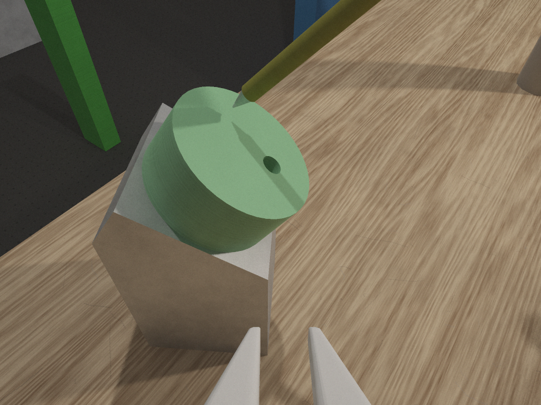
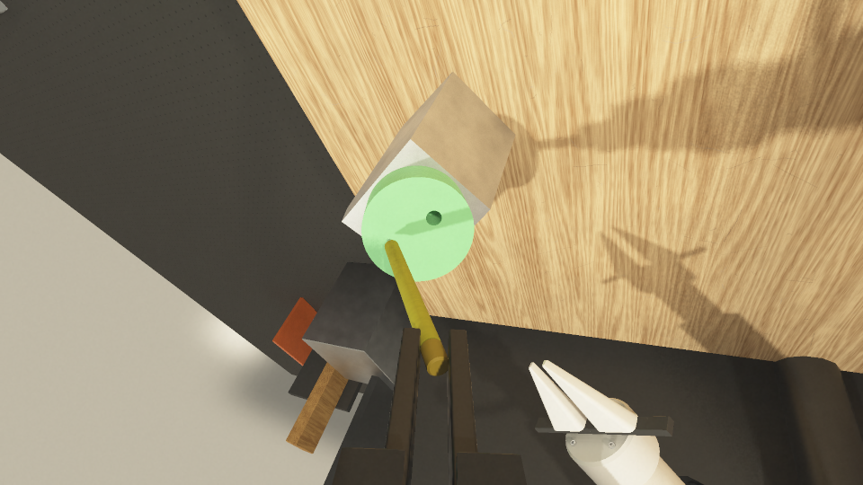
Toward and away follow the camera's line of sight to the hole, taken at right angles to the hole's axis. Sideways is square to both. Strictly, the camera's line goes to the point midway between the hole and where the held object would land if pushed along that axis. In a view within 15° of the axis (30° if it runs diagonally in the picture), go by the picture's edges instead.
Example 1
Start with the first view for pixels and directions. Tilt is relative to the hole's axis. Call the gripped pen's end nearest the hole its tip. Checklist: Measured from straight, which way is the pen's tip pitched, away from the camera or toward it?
The tip is pitched 5° away from the camera.
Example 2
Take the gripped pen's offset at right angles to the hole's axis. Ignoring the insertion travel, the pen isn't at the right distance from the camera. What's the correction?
Bring it closer to the camera.
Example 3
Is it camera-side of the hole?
No.
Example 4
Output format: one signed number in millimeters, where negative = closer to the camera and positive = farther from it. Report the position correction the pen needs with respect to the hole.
-5
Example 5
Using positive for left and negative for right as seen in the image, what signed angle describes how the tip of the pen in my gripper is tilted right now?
9°
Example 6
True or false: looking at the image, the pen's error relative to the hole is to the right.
False
